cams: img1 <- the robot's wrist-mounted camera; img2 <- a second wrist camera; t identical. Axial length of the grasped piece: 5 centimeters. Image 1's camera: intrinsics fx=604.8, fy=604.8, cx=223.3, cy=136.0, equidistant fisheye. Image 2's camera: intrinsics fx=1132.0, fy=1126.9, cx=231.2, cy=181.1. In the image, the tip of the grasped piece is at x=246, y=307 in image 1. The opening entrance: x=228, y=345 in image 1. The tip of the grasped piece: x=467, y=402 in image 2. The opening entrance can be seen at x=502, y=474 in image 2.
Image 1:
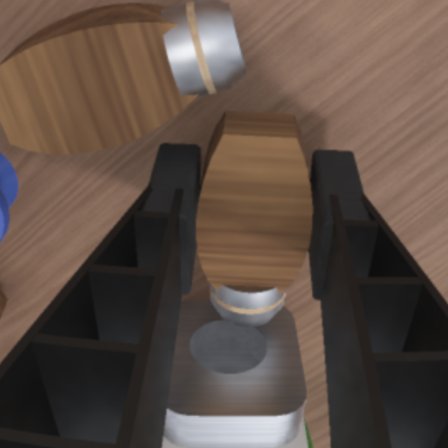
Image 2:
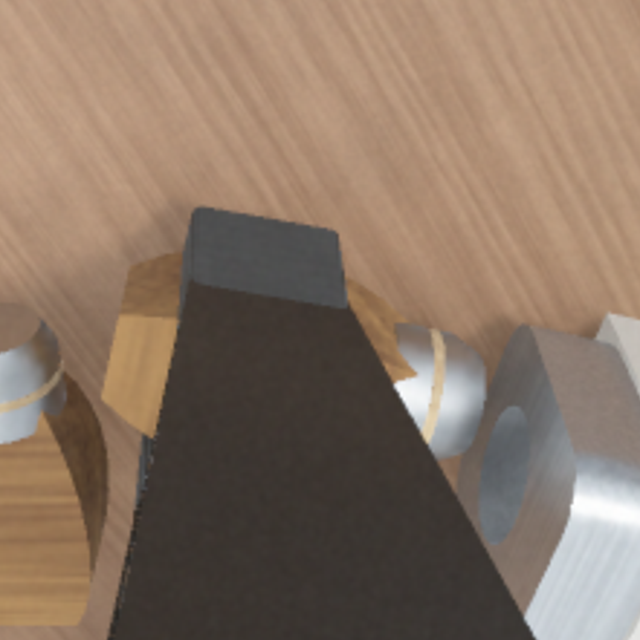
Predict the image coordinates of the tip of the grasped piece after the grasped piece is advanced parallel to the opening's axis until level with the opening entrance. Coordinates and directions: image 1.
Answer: x=245, y=322
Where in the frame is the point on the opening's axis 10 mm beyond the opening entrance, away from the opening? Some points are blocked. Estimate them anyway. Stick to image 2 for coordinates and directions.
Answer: x=431, y=458
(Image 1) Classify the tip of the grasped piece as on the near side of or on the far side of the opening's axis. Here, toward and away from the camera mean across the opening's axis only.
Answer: far side
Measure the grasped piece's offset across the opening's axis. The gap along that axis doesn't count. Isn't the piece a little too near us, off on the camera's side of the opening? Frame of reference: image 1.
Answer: No
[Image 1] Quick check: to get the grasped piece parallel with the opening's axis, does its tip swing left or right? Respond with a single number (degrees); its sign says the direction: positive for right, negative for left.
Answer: 0
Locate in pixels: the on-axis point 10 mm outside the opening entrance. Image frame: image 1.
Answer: x=230, y=315
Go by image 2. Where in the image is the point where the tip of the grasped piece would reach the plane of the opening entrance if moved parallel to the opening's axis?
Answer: x=503, y=410
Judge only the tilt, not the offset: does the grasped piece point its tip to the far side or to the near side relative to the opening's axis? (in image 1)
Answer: far side
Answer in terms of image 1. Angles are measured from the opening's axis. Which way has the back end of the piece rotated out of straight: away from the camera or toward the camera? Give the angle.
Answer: Toward the camera, 2°
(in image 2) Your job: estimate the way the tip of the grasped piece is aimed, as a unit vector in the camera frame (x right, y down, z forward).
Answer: [0.98, 0.21, 0.07]
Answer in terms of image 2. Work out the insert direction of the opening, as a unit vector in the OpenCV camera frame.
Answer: [0.97, 0.23, 0.05]
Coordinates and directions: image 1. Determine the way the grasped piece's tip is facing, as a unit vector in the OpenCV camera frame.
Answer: [-0.03, 0.89, 0.45]
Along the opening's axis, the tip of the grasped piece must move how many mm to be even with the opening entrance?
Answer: 5 mm
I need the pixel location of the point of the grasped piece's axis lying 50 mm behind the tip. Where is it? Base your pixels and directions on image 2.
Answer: x=116, y=332
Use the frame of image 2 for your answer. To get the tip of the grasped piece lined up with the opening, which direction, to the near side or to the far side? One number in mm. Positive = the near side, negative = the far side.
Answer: 4
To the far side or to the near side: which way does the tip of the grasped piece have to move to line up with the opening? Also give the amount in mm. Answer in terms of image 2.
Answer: near side, 4 mm
